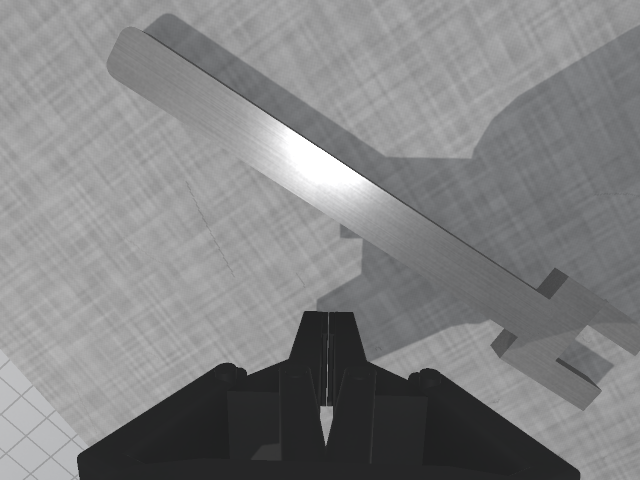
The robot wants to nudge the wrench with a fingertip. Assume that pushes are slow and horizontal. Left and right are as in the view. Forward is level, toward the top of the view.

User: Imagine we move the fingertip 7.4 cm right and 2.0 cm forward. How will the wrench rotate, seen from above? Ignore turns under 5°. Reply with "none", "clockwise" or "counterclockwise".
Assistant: counterclockwise

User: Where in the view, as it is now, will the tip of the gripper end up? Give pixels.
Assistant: (583, 284)

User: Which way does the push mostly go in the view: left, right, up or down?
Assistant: right

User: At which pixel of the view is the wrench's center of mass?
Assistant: (406, 234)

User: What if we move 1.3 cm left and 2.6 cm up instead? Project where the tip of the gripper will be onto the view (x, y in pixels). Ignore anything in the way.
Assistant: (273, 394)
